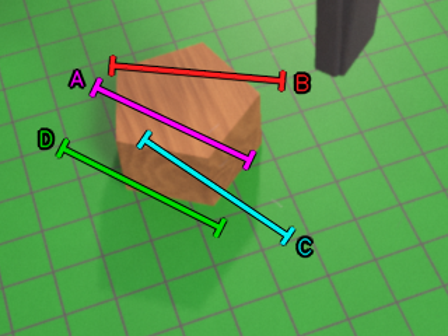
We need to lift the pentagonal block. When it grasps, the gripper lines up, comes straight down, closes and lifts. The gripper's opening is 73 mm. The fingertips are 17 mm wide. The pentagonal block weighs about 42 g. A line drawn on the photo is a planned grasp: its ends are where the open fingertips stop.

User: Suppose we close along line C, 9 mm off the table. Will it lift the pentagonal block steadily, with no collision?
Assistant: No
